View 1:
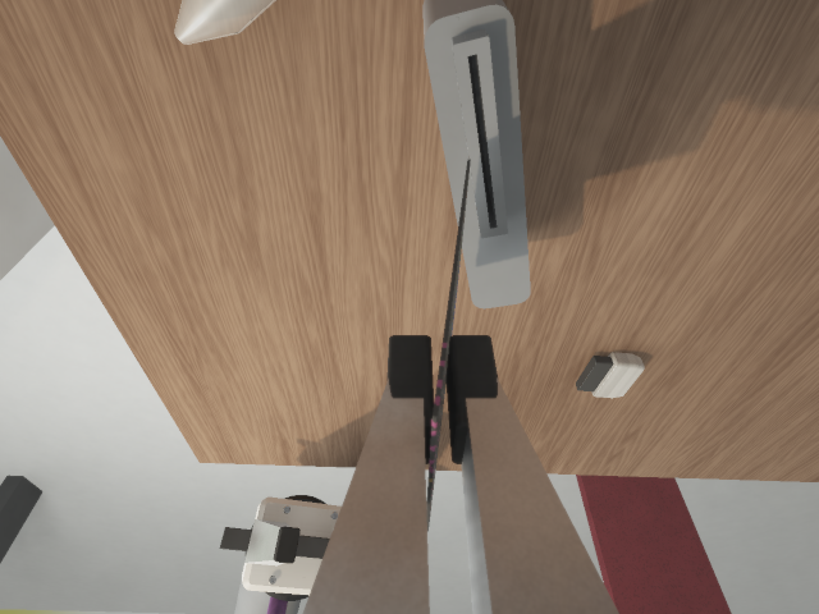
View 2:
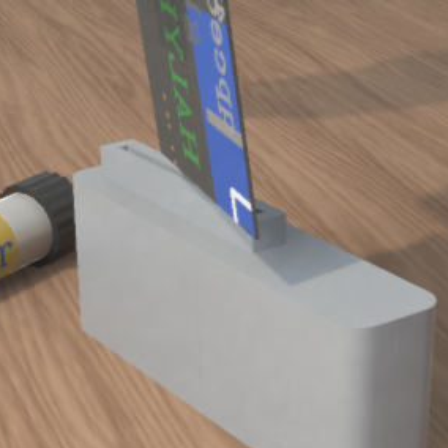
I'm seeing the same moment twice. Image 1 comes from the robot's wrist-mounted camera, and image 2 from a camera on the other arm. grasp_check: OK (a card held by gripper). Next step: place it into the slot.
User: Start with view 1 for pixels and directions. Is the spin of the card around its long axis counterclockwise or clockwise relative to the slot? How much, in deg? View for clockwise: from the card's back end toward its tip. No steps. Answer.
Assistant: 13° clockwise
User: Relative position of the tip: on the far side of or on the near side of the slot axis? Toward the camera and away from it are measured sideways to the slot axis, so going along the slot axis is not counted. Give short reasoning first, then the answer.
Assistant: View 1: tip at (461, 234), slot at (484, 153)
View 2: tip at (206, 193), slot at (187, 177)
Let g be the gap along the axis, d the offset away from view 1's camera, and s the offset to the right in view 1
s ≈ -11.1 mm
In view 1 it looks 22.7 mm out along the axis: 0.46 g + 0.89 d + 0.07 s = 22.7
In view 2 it looks -3.3 mm out along the axis: 0.94 g - 0.28 d + 0.19 s = -3.3
Solving: g = 5.7 mm, d = 23.4 mm
=> far side
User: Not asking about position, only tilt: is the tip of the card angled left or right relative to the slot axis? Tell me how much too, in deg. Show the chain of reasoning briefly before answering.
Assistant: Tip at (461, 234)
50 mm back along its center line: (447, 349)
If it were straight, that would be at (475, 349)
The difference has a component of 28.0 px left
At about 3.9 px/mm, that's 28.0 / 3.9 = 7.2 mm
Its back end leans asin(7.2 / 50) = 8° that way, so its tip points right
=> 8° right
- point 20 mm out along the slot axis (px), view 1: (492, 187)
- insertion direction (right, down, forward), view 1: [0.01, -0.70, 0.71]
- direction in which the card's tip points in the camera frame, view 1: [0.16, -0.71, 0.69]
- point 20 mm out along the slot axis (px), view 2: (185, 91)
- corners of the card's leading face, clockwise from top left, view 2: (163, 155), (166, 154), (256, 237), (252, 238)
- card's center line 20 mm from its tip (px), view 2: (193, 103)
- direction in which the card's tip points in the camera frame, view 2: [0.15, 0.85, 0.51]
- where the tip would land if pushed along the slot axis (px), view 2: (207, 218)
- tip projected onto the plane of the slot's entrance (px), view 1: (460, 224)
